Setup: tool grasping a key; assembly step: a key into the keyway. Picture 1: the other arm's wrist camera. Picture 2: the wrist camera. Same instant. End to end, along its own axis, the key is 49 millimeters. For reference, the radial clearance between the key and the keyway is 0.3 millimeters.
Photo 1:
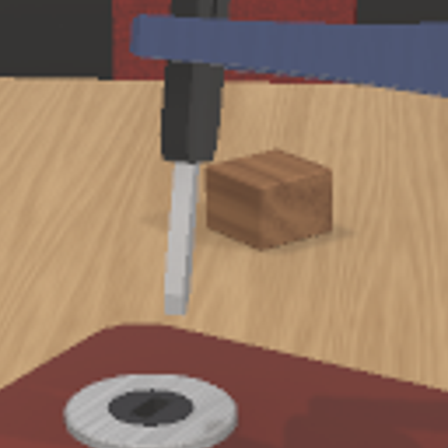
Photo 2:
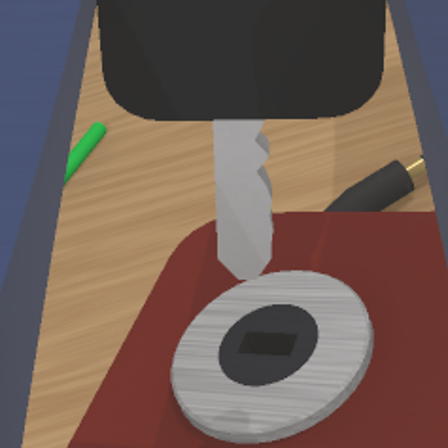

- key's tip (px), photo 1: (175, 314)
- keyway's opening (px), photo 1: (150, 407)
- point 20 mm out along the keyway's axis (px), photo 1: (148, 275)
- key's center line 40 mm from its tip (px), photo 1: (199, 30)
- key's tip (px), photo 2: (247, 270)
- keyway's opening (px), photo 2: (268, 343)
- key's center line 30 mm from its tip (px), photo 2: (242, 37)
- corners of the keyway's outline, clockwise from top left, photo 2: (246, 331), (298, 334), (290, 356), (237, 353)
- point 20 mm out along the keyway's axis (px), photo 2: (212, 210)
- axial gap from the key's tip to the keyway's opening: 13.6 mm
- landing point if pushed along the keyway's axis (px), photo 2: (284, 361)
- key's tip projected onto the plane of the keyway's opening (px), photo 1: (176, 403)

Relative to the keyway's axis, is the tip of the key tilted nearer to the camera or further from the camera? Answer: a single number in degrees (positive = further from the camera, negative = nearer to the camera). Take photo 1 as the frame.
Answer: -16

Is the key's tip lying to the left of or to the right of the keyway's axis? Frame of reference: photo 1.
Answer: right

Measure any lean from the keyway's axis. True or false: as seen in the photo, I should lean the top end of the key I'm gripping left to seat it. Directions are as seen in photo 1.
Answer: True

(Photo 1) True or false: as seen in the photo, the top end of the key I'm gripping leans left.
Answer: False

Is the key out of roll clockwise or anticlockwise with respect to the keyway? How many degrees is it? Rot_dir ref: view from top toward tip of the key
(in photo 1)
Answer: anticlockwise, 21°

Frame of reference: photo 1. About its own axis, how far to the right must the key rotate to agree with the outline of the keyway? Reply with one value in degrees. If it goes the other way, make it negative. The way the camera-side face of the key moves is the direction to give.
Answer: -21

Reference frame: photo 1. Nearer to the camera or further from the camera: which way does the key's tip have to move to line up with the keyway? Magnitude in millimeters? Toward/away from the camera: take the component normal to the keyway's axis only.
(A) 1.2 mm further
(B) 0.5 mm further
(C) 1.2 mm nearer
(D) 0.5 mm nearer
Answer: C

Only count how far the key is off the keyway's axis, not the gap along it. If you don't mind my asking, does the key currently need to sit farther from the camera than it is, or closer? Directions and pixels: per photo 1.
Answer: closer

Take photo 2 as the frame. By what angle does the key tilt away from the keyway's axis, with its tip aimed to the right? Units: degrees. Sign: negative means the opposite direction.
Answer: -16
